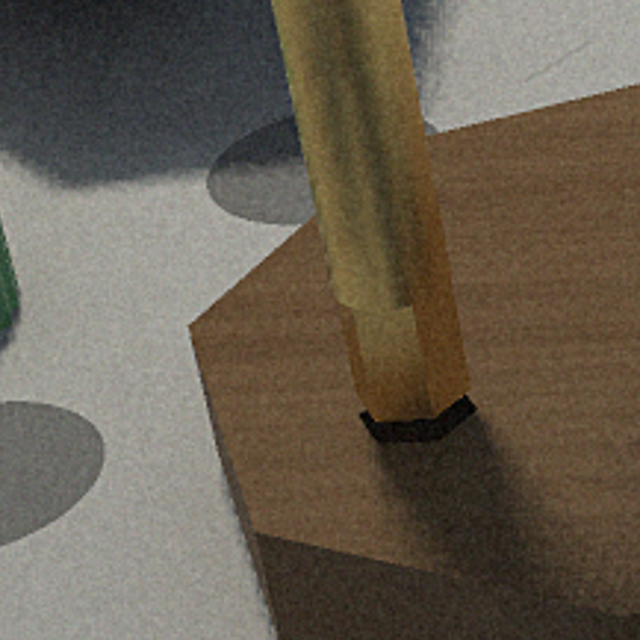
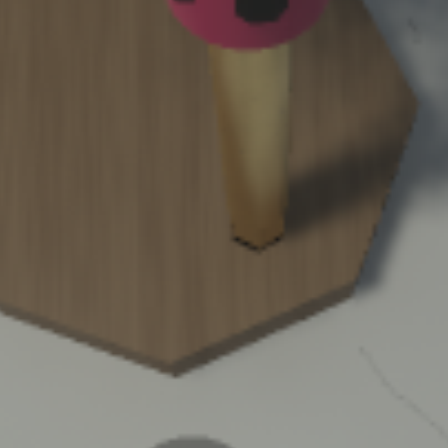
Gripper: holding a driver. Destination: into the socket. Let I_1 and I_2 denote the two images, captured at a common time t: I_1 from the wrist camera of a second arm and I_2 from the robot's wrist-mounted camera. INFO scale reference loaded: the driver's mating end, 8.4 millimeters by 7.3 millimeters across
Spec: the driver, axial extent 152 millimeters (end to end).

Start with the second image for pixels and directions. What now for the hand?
It's lined up and straight, so guide it straight in.
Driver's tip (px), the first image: (414, 397)
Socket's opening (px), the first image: (417, 412)
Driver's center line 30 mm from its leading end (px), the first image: (341, 25)
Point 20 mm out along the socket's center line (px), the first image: (370, 172)
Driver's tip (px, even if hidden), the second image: (257, 221)
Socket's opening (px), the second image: (257, 224)
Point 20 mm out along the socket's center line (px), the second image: (256, 180)
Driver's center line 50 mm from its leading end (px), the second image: (252, 88)
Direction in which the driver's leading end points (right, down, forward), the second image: [-0.02, 0.26, 0.97]
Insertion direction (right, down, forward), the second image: [-0.02, 0.26, 0.97]
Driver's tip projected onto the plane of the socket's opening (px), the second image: (257, 224)
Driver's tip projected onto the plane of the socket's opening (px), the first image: (417, 412)

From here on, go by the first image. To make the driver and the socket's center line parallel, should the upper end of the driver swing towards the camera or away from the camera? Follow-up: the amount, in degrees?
0°
